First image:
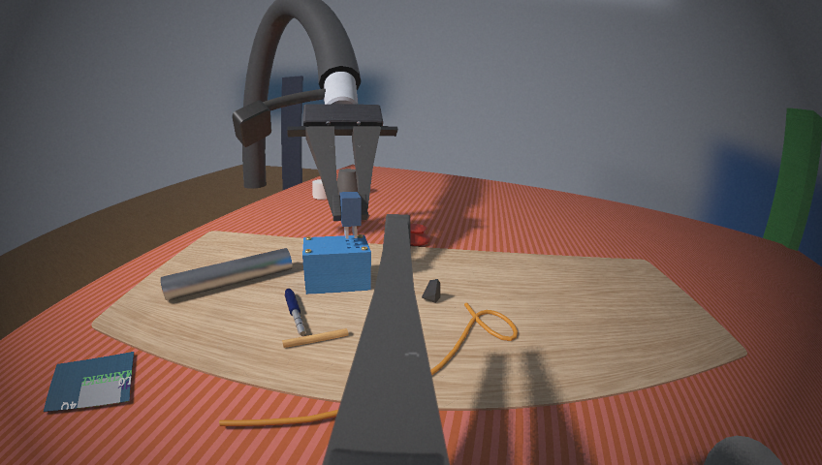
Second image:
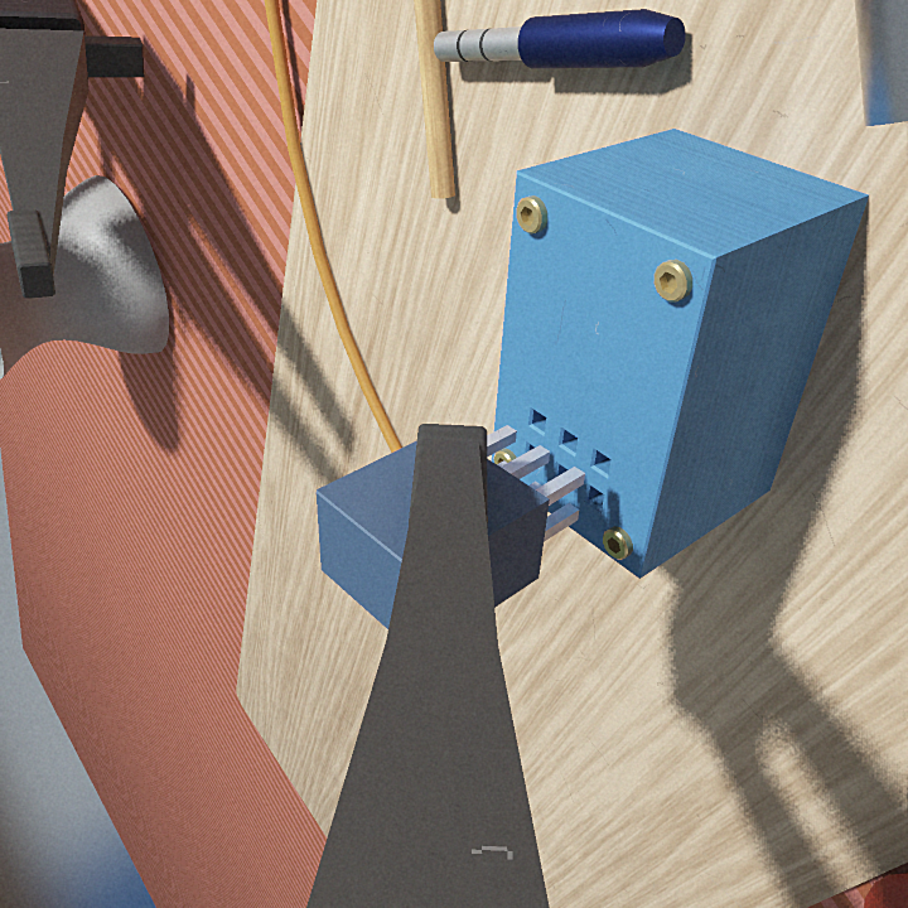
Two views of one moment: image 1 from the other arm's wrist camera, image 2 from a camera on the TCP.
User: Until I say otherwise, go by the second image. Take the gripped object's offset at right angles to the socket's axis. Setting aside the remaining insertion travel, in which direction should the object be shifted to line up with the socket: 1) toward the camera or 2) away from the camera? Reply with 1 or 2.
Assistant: 2
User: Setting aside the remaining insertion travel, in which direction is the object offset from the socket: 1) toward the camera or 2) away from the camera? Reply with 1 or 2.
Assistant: 1
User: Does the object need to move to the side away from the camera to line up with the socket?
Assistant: Yes
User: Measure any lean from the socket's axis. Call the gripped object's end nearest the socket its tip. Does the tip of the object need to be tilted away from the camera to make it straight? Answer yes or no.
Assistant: no
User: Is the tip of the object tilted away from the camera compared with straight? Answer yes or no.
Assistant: yes
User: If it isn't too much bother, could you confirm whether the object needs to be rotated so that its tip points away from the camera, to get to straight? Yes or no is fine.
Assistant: No
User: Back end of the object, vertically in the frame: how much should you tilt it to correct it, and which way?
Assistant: 2°, up
